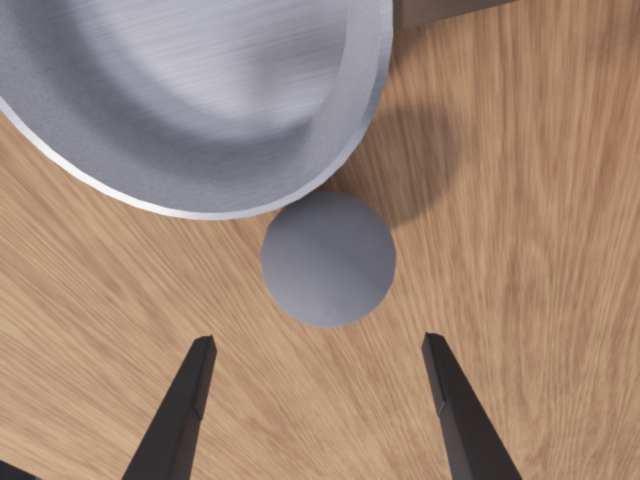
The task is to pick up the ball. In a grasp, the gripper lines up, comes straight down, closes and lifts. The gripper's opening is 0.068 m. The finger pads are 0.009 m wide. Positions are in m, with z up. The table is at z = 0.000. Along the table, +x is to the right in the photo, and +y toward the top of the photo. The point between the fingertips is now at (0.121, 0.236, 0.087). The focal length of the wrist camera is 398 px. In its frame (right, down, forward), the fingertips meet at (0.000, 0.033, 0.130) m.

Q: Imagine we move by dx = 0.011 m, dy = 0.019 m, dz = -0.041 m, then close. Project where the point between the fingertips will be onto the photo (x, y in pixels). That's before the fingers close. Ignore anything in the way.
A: (348, 218)

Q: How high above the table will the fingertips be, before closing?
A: 0.047 m

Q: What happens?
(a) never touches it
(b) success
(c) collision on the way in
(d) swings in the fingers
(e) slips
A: a
